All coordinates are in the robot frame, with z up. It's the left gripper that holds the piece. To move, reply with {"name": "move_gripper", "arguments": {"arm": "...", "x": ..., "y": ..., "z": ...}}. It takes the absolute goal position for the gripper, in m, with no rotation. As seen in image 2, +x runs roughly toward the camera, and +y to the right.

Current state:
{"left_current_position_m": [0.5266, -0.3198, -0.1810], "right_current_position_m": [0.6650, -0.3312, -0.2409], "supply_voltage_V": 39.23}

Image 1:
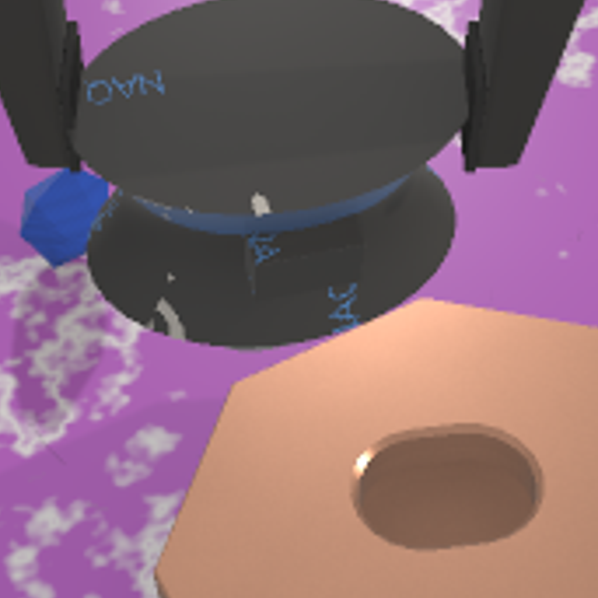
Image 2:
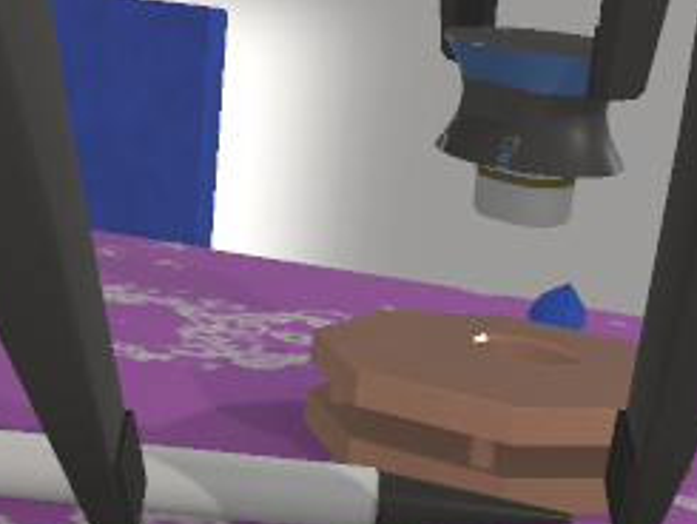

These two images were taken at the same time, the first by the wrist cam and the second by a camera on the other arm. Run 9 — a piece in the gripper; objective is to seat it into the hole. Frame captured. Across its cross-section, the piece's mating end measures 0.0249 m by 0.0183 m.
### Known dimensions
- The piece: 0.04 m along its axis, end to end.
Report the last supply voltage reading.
39.23 V
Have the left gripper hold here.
{"name": "move_gripper", "arguments": {"arm": "left", "x": 0.5266, "y": -0.3198, "z": -0.1810}}
